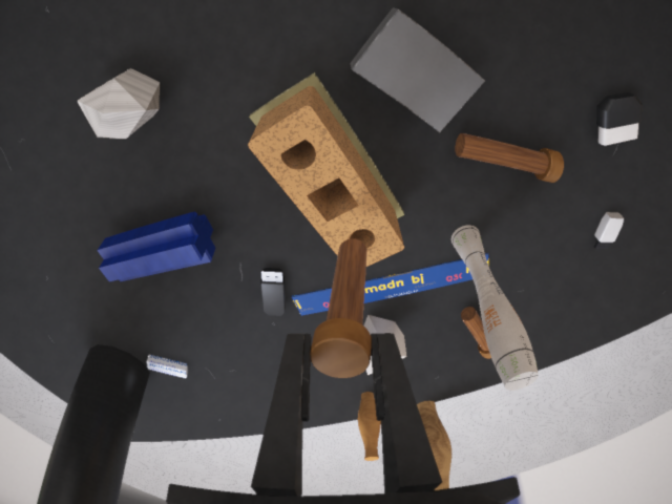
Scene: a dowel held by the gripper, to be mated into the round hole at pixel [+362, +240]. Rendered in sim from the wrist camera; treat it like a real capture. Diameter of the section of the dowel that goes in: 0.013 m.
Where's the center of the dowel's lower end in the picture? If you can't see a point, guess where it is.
(352, 250)

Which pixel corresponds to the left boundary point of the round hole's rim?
(349, 242)

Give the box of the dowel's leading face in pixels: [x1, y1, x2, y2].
[338, 238, 366, 262]

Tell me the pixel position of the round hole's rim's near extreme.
(361, 230)

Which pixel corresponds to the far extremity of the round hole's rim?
(363, 250)

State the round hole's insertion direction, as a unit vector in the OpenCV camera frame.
[-0.02, -0.65, 0.76]

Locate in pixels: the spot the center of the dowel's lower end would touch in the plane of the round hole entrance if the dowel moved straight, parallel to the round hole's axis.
(350, 224)

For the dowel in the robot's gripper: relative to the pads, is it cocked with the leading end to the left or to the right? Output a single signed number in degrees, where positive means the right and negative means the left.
7

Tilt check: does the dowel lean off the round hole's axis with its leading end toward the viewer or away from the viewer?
Away

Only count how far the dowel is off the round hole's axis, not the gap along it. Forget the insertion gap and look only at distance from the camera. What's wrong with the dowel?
Too close to the camera.

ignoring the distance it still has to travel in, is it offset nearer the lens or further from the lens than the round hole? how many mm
nearer the lens, 11 mm

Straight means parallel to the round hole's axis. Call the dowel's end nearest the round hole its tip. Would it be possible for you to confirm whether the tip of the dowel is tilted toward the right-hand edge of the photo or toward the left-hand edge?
It is tilted toward the right-hand edge.

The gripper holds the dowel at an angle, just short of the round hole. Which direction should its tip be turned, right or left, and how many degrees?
Left, 6 degrees

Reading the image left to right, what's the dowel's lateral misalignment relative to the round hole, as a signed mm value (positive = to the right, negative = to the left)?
-5 mm

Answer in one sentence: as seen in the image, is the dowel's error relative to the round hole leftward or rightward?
Its error is leftward.

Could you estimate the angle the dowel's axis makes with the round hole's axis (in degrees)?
11
